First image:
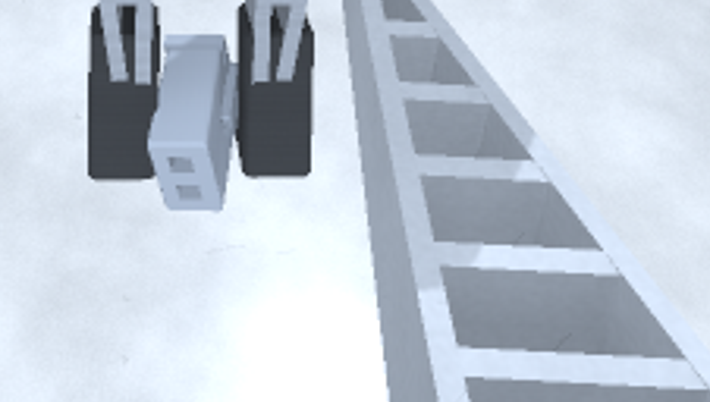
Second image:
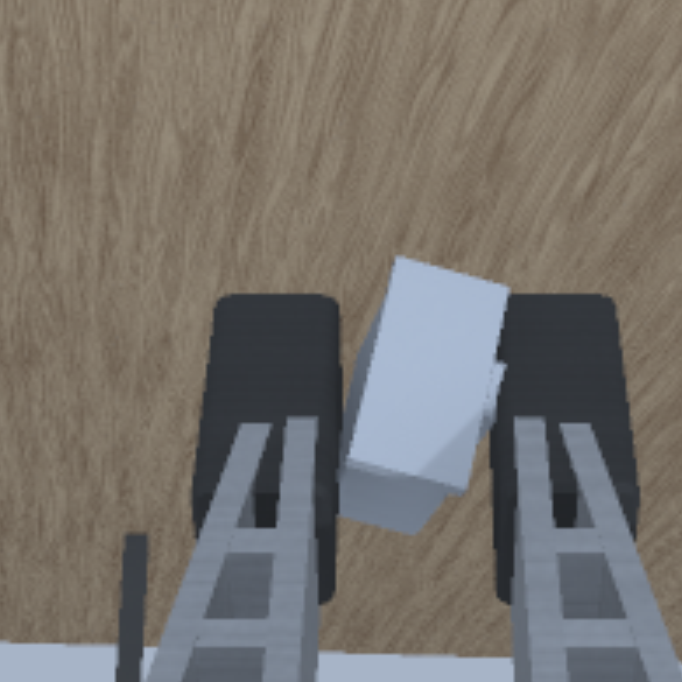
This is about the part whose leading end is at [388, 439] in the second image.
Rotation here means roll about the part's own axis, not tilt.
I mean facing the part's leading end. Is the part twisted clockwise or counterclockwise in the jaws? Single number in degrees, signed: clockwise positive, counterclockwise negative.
-12
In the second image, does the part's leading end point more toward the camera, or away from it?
away
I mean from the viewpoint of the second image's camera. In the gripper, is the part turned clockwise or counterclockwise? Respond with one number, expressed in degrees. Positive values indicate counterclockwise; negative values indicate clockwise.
-12
